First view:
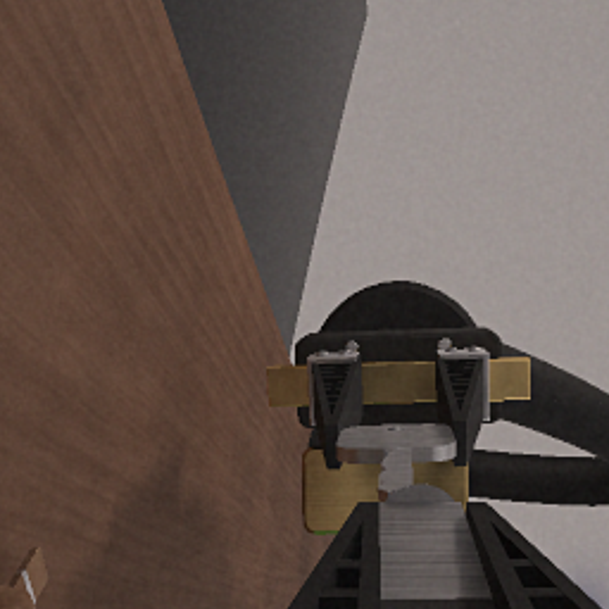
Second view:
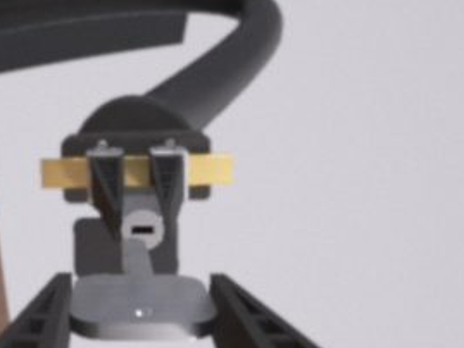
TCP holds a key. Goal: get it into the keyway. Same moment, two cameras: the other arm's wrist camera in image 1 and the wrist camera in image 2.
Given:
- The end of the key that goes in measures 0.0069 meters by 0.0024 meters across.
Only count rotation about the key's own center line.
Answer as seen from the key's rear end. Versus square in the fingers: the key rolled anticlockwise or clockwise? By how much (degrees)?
0 degrees
